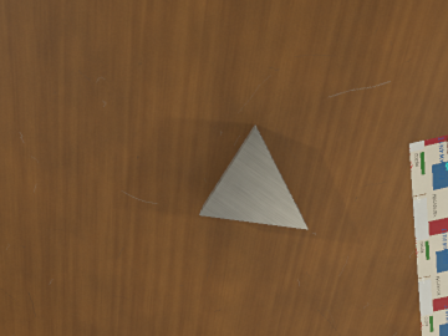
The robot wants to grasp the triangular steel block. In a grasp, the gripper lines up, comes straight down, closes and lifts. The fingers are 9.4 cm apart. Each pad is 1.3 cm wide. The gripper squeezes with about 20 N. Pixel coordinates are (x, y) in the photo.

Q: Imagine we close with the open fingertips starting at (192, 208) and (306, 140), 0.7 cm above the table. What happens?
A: It's held firmly, and lifts cleanly.
